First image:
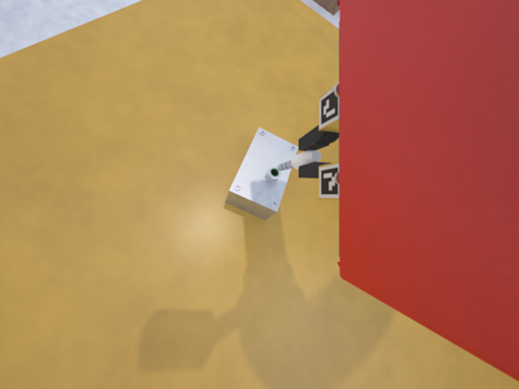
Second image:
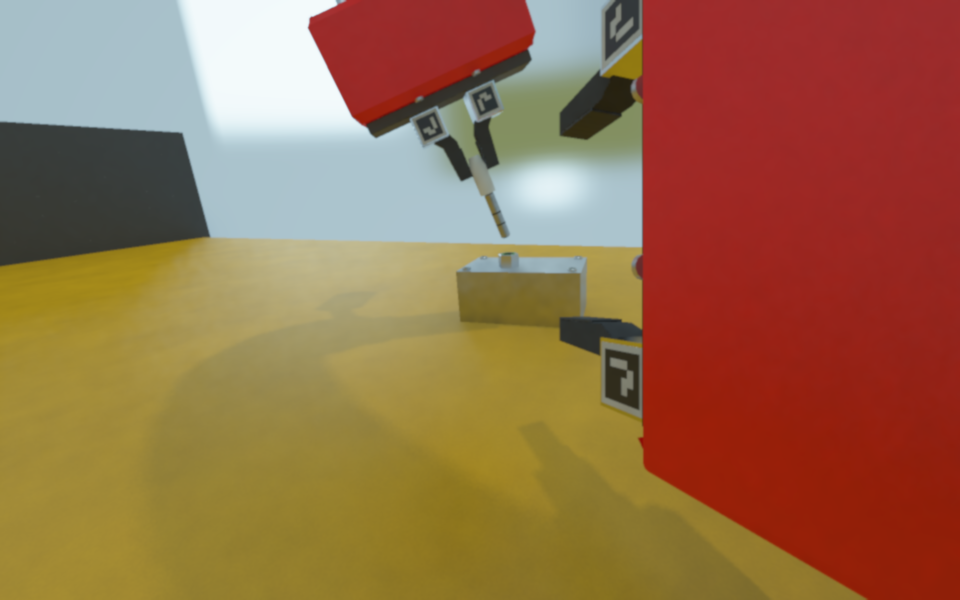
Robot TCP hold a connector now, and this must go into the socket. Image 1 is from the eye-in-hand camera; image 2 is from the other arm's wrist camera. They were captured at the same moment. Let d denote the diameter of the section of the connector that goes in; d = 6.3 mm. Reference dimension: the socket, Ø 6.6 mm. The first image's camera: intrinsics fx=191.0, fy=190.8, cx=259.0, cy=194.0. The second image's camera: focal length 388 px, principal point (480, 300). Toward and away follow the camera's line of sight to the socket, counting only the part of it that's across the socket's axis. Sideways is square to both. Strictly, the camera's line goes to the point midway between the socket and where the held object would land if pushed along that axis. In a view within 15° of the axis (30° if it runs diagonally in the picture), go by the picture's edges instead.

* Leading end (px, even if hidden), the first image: (280, 167)
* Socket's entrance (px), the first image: (274, 172)
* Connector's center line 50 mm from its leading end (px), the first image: (313, 157)
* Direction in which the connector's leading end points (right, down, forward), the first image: [-0.31, 0.00, 0.95]
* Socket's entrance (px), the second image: (508, 253)
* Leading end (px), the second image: (506, 237)
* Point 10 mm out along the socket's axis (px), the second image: (507, 238)
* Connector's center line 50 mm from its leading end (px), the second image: (475, 161)
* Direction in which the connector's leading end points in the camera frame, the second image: [0.40, 0.86, 0.32]
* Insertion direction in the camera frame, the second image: [0.07, 0.95, 0.29]
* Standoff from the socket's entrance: 11 mm
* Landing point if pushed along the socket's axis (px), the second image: (507, 254)
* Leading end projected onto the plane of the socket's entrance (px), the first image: (275, 173)
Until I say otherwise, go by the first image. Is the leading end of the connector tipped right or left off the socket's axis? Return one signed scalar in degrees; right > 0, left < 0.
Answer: -13.6
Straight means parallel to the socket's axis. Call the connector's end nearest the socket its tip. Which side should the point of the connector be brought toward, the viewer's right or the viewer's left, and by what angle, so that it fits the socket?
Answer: The viewer's right, 13.6°
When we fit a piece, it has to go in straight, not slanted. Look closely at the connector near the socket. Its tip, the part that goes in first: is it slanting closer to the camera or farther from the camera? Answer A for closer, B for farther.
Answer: B
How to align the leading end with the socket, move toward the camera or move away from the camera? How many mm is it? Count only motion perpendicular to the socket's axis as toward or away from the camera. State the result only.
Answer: 0 mm
